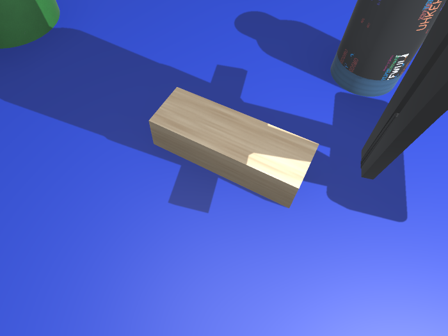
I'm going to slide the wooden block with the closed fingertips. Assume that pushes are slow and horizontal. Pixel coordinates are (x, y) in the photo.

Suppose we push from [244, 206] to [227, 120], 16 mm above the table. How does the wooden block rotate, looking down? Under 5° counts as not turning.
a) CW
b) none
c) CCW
c
